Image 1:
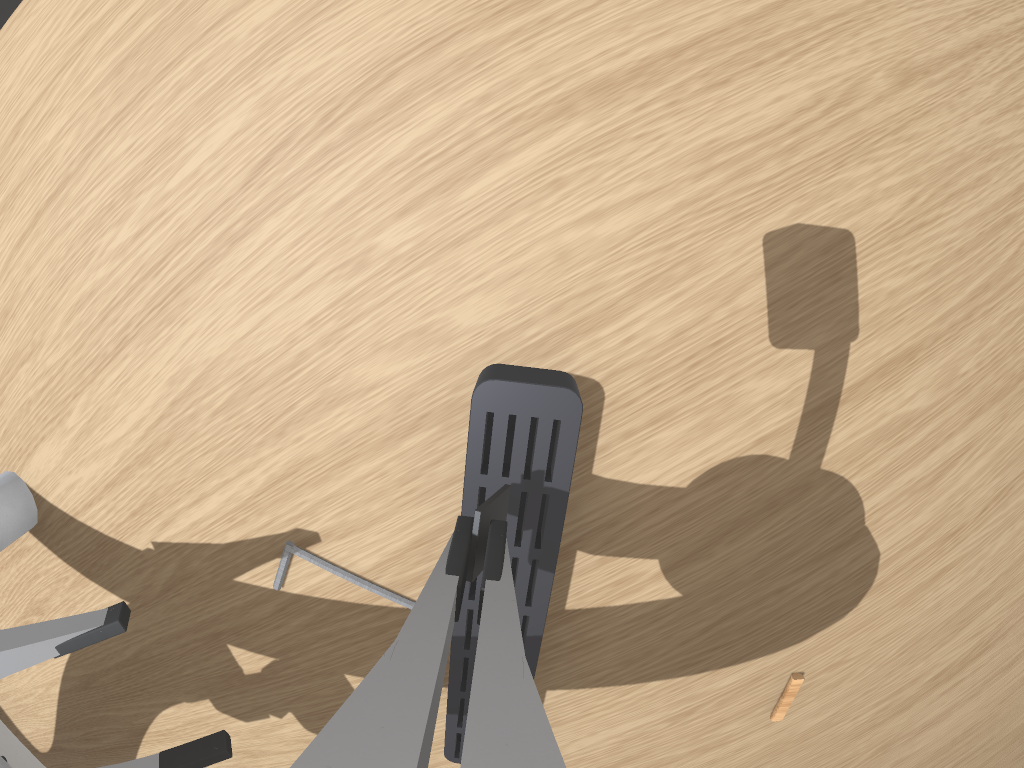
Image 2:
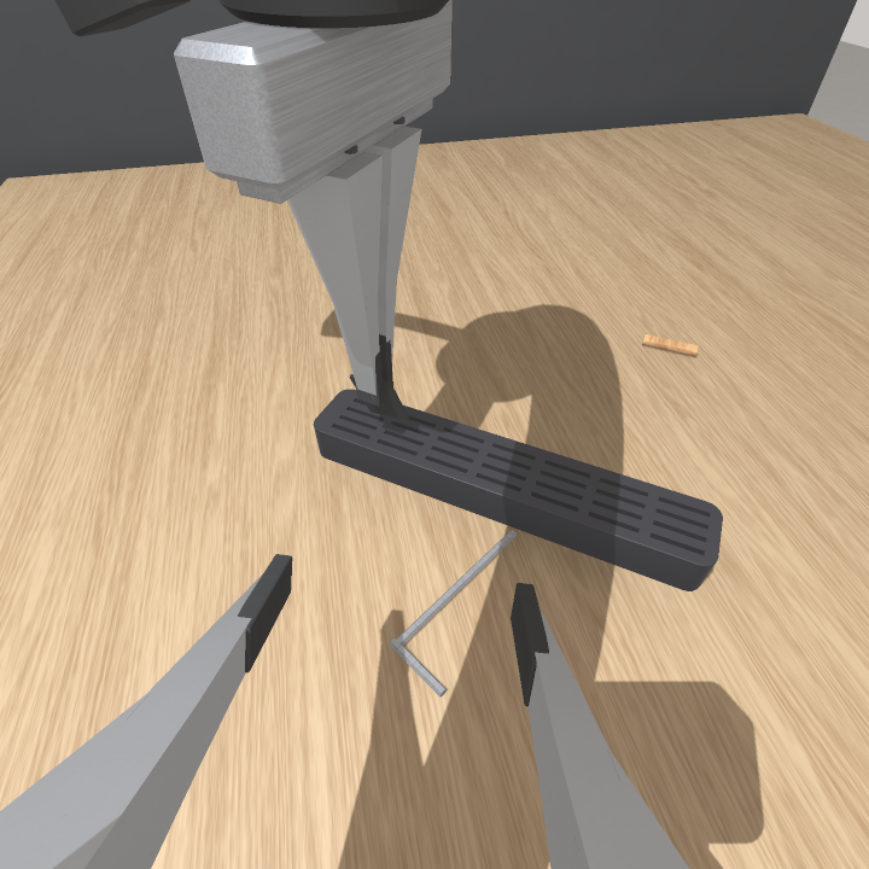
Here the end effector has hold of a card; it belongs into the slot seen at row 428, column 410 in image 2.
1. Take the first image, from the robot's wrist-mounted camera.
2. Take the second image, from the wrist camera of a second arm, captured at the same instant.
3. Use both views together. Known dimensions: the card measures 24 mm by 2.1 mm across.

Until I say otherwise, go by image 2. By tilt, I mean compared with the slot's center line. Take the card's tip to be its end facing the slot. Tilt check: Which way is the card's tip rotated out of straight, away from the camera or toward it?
The tip is rotated 9° away from the camera.
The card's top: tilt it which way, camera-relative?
Away from the camera.
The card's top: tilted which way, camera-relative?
Toward the camera.
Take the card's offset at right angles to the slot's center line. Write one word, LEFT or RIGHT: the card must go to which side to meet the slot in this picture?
RIGHT
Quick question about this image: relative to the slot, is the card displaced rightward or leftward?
It's displaced leftward.
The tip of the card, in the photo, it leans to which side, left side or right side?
right
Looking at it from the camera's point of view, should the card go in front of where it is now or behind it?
behind
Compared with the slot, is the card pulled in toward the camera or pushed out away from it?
Pulled in
